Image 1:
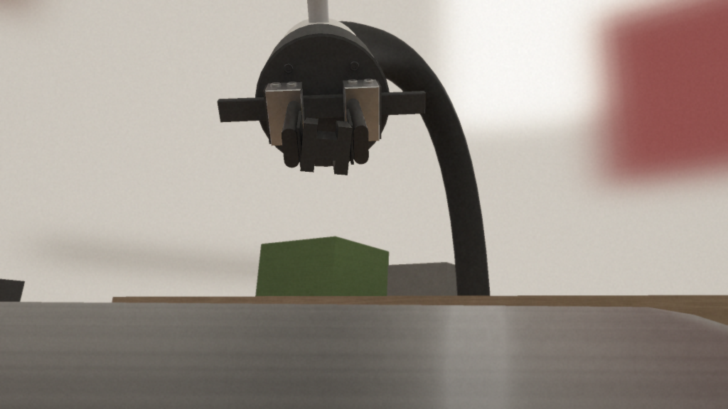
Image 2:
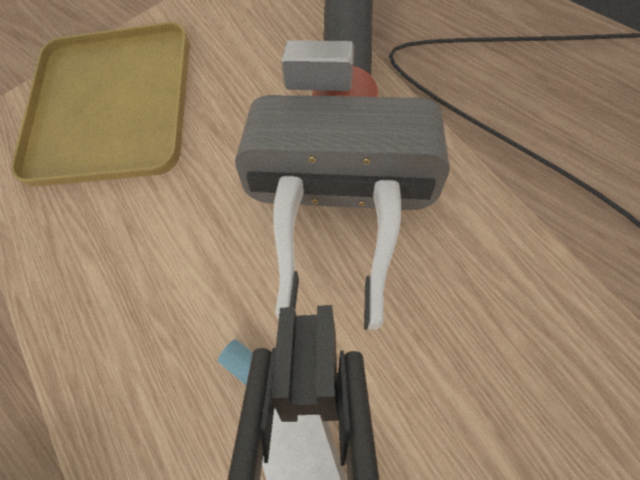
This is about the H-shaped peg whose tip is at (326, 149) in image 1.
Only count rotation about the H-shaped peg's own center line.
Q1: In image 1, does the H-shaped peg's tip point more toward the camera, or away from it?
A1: Toward
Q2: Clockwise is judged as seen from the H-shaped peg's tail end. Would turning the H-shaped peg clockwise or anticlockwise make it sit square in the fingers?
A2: Clockwise
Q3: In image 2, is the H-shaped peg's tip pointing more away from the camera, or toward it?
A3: Away
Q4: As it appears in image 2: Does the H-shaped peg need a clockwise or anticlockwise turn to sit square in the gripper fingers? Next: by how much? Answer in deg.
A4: 8 deg clockwise
